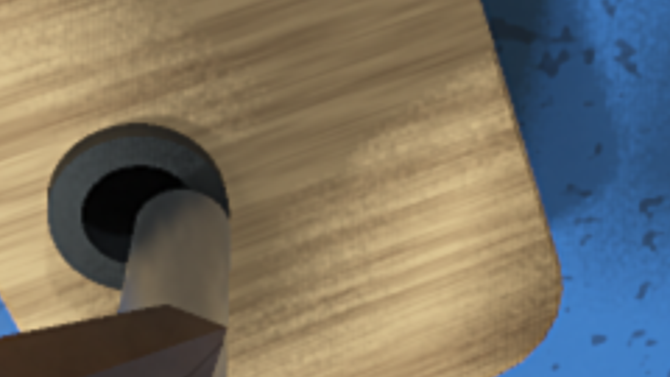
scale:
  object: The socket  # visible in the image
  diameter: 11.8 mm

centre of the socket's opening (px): (141, 216)
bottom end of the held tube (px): (183, 231)
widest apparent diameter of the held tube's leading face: 96 px
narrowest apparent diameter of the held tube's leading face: 83 px
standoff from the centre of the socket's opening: 1.9 mm
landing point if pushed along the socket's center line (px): (182, 225)

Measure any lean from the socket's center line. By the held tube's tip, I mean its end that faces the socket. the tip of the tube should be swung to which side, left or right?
left

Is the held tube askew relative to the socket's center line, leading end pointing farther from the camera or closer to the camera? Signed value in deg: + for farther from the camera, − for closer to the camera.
+3

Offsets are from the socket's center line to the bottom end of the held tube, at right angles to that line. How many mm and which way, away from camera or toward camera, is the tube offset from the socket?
1.6 mm away from the camera.

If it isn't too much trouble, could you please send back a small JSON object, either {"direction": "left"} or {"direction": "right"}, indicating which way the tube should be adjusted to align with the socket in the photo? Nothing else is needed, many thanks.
{"direction": "left"}

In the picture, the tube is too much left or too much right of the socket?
Too much right
